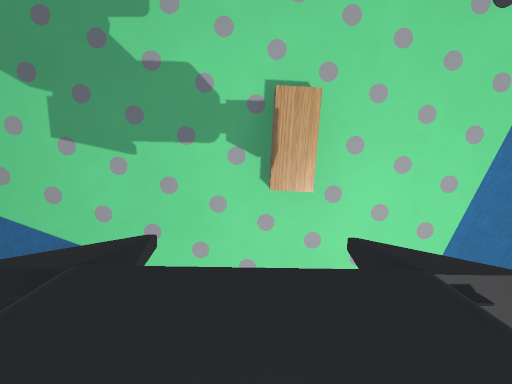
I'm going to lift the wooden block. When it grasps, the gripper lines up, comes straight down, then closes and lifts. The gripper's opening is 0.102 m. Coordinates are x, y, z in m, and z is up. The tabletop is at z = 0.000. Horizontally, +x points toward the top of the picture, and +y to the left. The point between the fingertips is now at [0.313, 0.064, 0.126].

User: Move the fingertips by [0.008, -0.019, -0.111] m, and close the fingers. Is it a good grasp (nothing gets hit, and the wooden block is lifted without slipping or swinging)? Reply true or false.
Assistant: false

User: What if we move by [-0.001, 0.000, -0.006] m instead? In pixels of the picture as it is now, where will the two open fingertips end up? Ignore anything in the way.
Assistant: [161, 237] and [343, 240]

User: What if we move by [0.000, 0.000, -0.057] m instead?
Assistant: [185, 214] and [320, 216]

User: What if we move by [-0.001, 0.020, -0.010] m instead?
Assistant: [127, 236] and [305, 239]

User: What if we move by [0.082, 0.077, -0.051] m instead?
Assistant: [63, 98] and [214, 101]

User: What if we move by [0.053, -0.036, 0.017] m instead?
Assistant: [218, 136] and [449, 141]

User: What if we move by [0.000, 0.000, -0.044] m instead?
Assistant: [180, 219] and [325, 221]

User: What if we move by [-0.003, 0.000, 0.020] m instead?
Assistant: [140, 261] and [362, 264]

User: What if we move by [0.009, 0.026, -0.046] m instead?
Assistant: [143, 205] and [288, 208]
